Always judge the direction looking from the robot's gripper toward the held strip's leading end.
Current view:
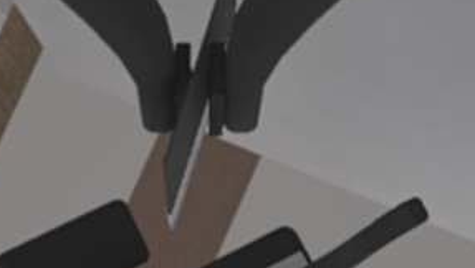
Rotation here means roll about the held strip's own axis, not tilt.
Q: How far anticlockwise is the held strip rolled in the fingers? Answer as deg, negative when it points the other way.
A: -17
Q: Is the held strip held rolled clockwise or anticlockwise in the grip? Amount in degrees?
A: 17° clockwise
